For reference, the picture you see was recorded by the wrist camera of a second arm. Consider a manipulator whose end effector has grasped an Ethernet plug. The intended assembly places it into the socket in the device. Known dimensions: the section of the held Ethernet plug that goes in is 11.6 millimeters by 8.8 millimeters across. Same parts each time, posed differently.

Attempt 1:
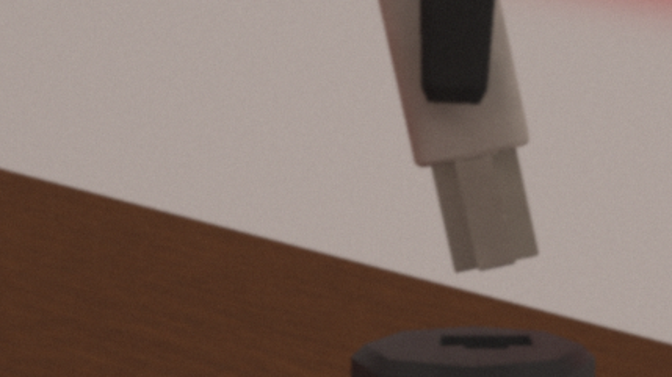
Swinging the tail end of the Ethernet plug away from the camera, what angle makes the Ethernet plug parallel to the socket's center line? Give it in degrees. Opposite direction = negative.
6.0

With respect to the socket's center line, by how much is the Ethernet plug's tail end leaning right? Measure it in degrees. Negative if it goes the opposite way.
-12.2

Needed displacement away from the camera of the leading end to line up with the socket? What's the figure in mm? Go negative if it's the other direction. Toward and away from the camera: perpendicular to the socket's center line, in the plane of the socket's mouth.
-4
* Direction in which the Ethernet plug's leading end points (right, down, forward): [0.21, 0.97, 0.08]

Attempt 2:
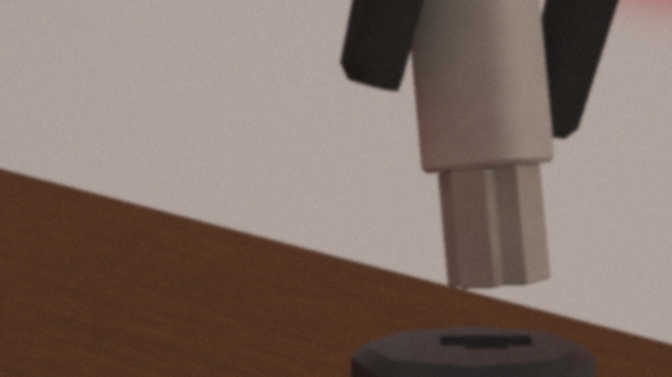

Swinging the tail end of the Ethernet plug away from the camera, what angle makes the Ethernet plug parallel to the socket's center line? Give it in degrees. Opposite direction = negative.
-1.2

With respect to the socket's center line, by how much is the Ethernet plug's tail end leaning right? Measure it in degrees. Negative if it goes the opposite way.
-5.3

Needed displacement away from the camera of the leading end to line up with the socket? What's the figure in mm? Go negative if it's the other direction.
3
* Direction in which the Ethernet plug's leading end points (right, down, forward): [0.09, 0.99, -0.04]

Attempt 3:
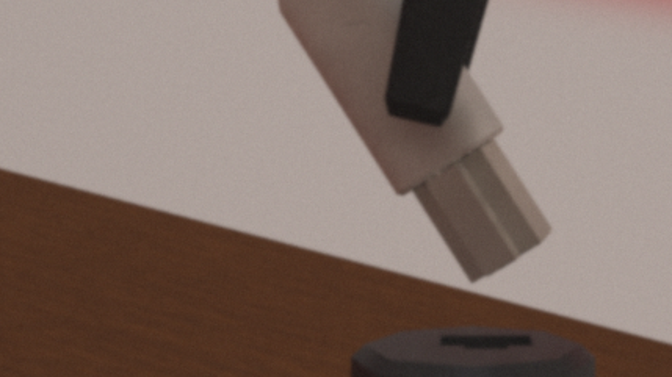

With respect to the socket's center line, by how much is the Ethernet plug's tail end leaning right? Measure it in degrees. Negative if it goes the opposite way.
-32.7

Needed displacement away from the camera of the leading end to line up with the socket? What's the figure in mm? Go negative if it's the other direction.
-2
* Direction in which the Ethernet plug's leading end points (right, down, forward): [0.54, 0.84, -0.02]

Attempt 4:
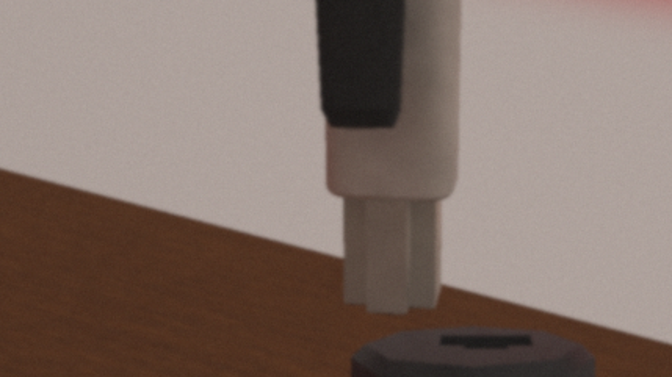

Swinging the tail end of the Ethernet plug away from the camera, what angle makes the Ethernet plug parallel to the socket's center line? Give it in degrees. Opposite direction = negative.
15.9

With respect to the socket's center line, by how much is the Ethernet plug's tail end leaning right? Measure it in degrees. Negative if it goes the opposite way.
0.7

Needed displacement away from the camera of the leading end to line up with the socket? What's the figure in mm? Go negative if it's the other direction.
2
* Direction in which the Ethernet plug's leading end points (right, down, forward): [-0.02, 0.97, 0.25]

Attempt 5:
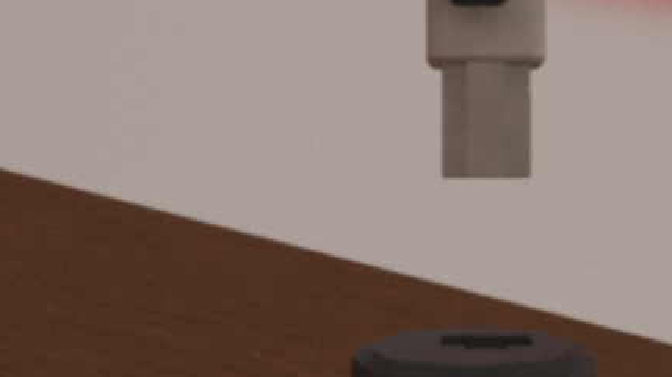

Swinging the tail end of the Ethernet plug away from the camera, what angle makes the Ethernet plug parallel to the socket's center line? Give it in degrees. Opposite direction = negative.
0.0

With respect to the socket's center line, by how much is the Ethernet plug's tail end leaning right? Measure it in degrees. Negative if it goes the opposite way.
0.0

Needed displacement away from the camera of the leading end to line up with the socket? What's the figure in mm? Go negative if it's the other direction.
0
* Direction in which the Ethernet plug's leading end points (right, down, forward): [0.00, 1.00, -0.02]
